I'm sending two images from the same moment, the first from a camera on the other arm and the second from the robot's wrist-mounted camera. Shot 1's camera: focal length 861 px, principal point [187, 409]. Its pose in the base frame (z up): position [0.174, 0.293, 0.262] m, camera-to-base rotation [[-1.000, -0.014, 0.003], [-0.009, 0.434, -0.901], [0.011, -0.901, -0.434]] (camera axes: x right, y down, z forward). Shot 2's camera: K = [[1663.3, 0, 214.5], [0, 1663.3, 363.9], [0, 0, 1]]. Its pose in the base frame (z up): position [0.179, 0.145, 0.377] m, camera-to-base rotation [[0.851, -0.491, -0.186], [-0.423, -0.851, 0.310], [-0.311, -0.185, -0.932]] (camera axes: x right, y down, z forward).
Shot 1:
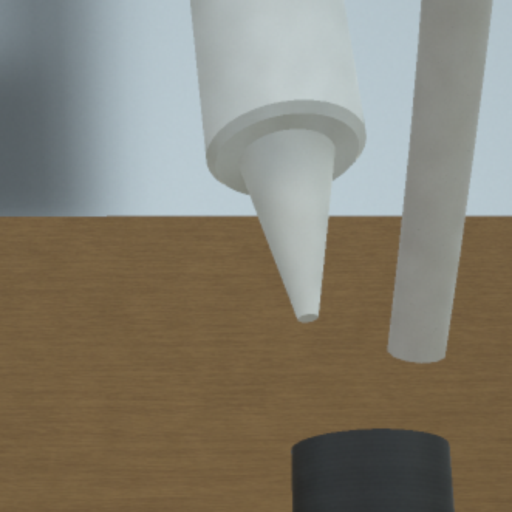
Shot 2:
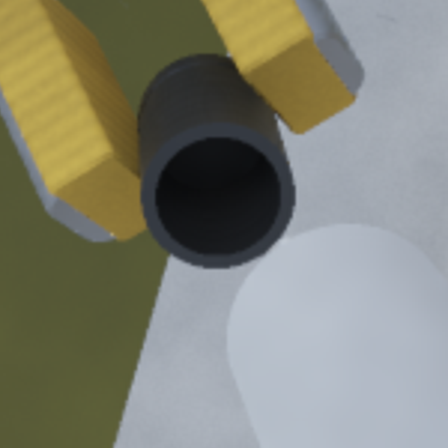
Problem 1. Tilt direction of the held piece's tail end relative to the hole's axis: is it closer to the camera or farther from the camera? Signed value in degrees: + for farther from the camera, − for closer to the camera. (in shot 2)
-0.9

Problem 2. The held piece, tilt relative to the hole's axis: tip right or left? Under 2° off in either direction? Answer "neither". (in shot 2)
left

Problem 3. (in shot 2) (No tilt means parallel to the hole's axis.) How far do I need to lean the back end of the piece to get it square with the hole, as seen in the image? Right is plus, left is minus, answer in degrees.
-5.5°
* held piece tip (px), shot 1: [308, 318]
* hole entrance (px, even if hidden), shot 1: [368, 449]
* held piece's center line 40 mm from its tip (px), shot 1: [269, 27]
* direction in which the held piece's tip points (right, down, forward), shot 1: [0.08, 0.95, -0.30]
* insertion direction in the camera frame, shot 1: [-0.01, 0.96, -0.28]
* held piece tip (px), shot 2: [291, 245]
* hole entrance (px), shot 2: [218, 197]
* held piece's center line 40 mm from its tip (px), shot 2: [392, 427]
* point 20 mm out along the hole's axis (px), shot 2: [230, 271]
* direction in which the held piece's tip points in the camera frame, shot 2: [-0.14, -0.40, 0.91]
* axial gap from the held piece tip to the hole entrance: 16 mm
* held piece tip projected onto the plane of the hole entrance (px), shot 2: [277, 189]
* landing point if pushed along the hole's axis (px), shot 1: [311, 454]
